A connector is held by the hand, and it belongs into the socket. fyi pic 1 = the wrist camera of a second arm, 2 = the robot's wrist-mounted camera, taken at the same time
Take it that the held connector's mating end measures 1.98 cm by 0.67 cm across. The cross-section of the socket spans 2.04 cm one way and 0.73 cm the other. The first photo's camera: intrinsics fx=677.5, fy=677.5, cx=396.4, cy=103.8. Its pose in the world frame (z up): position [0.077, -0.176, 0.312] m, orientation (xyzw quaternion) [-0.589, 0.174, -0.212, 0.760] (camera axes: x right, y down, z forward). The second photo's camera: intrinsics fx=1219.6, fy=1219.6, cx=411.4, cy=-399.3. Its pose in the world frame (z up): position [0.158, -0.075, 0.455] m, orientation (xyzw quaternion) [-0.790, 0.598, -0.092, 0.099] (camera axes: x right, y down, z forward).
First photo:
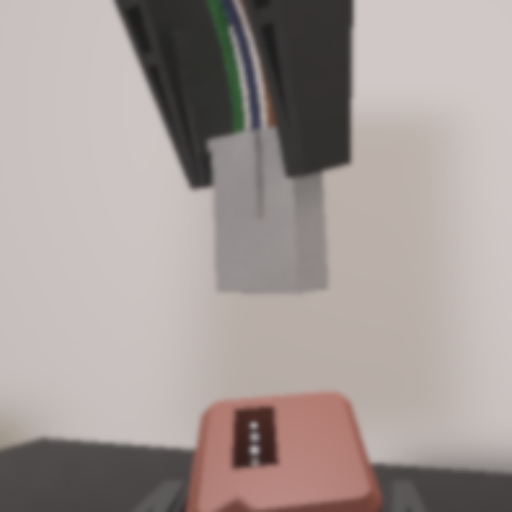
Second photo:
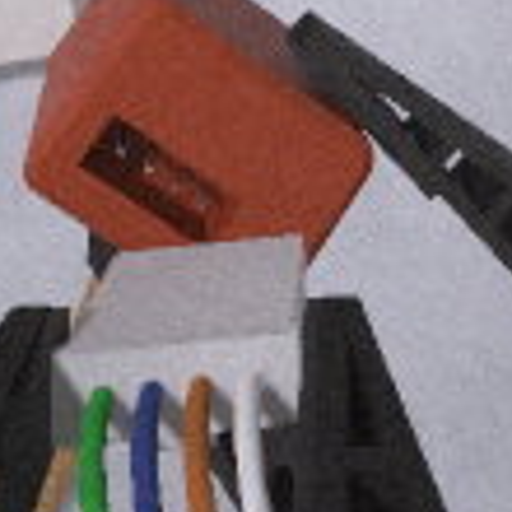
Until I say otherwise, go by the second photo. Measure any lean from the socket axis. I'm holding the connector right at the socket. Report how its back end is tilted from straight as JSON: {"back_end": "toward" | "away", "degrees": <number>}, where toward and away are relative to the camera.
{"back_end": "toward", "degrees": 6.1}

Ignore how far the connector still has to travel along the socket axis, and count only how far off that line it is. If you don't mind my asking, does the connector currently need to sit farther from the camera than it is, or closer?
closer

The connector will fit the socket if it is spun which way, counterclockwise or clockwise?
clockwise

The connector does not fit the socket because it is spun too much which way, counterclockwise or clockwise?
counterclockwise

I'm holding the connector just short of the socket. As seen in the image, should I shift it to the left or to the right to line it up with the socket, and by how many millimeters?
To the left, 4.6 mm

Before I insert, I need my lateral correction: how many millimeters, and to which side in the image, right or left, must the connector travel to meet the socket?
4.6 mm, left

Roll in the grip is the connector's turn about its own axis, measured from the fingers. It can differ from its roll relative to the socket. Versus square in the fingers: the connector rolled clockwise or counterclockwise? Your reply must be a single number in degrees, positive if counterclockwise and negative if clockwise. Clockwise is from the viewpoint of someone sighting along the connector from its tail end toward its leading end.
4.0

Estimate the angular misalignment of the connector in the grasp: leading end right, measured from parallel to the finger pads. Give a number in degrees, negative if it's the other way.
0.5
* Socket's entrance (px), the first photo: (254, 434)
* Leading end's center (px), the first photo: (270, 290)
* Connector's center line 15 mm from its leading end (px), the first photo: (267, 198)
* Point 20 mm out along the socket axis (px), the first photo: (255, 317)
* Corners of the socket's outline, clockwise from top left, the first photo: (234, 408), (274, 405), (279, 464), (230, 469)
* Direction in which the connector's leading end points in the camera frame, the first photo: [0.07, 0.98, -0.16]
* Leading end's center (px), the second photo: (212, 276)
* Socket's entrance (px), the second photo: (161, 183)
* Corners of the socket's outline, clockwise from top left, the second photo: (114, 113), (244, 202), (208, 253), (77, 164)
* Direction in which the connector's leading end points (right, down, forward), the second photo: [-0.04, 0.17, 0.98]
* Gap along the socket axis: 25.6 mm
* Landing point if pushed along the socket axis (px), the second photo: (199, 184)
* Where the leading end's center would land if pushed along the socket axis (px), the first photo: (269, 445)
